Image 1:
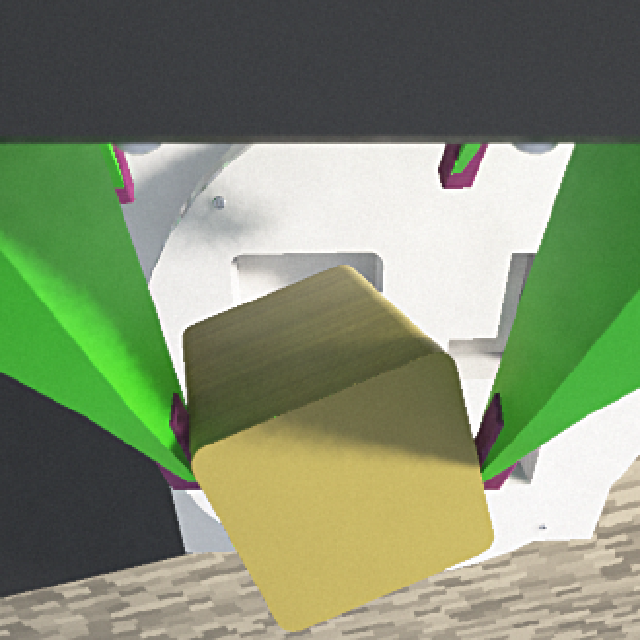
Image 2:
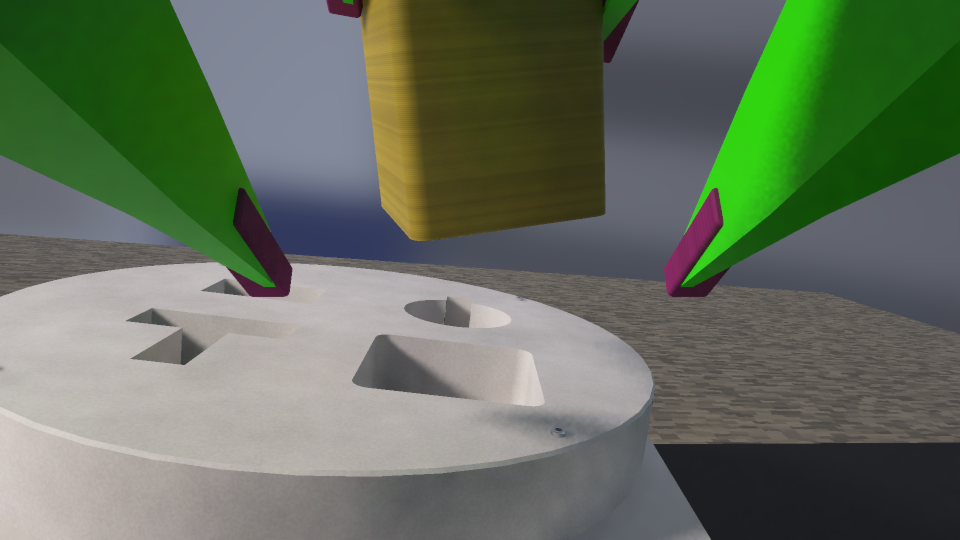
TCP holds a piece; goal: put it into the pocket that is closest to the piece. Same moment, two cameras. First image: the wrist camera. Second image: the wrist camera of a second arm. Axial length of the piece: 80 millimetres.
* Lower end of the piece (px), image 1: [296, 376]
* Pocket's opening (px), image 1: [309, 325]
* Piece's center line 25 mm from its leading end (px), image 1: [311, 407]
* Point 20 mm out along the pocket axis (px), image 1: [310, 347]
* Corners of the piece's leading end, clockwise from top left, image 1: [175, 330], [352, 259], [399, 415], [249, 477]
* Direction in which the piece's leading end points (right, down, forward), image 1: [-0.24, -0.50, 0.83]
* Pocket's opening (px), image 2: [451, 365]
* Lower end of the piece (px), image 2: [485, 208]
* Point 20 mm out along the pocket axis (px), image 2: [458, 310]
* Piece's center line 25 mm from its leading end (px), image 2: [479, 130]
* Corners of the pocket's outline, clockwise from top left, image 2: [377, 333], [531, 350], [546, 408], [348, 385]
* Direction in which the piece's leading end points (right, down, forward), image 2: [0.07, 0.95, 0.30]
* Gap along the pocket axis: 56.6 mm
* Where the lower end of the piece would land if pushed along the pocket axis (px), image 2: [464, 375]
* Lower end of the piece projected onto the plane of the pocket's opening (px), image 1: [297, 306]
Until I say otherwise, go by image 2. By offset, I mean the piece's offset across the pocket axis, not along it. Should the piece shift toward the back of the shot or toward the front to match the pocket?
Toward the back
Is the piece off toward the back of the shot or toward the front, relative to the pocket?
Toward the front
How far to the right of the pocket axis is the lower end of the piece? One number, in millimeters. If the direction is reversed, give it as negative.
4.9
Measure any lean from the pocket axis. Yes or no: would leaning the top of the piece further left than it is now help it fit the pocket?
no
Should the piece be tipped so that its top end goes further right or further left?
right
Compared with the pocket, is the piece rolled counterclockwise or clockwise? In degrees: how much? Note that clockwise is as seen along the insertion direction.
Counterclockwise, 17 degrees
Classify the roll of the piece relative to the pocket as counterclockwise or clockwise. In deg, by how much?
Counterclockwise, 17 degrees
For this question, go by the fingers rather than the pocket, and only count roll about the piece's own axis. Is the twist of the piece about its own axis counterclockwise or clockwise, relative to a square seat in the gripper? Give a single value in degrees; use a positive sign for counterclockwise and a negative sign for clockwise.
18
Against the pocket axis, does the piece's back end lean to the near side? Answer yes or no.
Yes
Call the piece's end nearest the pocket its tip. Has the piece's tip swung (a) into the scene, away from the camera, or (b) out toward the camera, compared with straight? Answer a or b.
a
